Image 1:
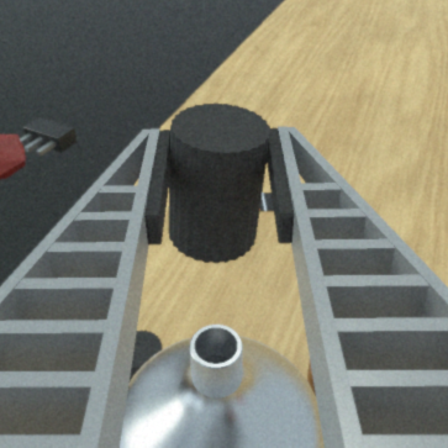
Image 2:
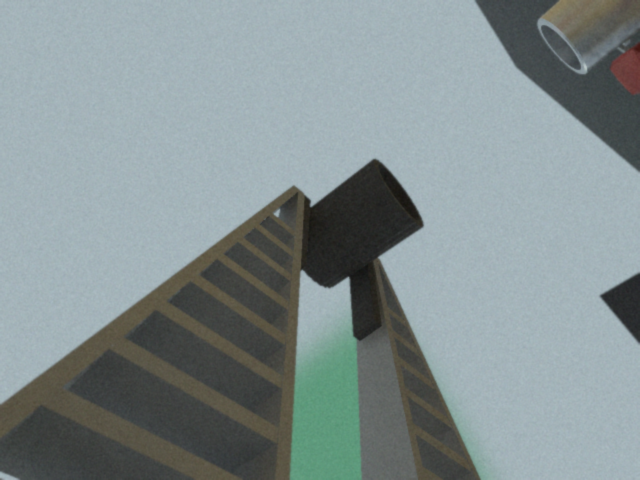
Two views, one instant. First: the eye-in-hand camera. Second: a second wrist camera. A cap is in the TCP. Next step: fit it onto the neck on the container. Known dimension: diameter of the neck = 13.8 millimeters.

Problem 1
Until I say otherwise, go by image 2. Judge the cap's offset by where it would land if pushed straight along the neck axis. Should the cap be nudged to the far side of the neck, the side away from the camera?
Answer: Yes
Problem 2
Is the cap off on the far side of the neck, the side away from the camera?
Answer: No
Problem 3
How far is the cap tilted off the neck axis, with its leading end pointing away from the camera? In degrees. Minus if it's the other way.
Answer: 2
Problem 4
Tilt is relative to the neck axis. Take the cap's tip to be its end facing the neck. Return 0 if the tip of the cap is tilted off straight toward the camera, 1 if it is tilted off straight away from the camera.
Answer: 1
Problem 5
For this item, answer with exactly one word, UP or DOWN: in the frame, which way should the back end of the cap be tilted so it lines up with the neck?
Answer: DOWN
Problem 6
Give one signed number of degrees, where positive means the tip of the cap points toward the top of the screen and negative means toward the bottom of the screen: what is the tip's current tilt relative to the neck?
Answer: -4
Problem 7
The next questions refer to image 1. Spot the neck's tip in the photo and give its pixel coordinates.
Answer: x=216, y=345
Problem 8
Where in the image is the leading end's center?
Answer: x=212, y=232
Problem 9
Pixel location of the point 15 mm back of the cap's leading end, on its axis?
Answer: x=216, y=174
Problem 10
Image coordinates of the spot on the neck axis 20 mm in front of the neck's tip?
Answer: x=214, y=290
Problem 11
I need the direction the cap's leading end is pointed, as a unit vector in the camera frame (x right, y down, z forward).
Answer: [-0.06, 0.84, 0.54]
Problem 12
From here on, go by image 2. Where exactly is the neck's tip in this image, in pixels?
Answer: x=560, y=47
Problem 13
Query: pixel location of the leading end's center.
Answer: x=399, y=192
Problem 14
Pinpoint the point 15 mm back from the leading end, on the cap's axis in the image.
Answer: x=346, y=229
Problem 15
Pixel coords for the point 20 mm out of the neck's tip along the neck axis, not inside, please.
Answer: x=473, y=121
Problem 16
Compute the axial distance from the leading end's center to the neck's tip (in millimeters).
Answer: 41.0
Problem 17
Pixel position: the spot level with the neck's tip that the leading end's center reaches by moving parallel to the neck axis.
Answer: x=568, y=50
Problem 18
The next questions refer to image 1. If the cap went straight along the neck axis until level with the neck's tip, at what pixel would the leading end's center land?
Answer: x=215, y=355
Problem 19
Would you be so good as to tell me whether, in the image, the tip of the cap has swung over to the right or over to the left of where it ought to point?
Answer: It has swung 5° over to the left.
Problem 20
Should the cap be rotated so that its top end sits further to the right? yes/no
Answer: no
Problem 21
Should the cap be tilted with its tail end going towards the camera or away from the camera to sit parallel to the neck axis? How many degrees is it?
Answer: 0°
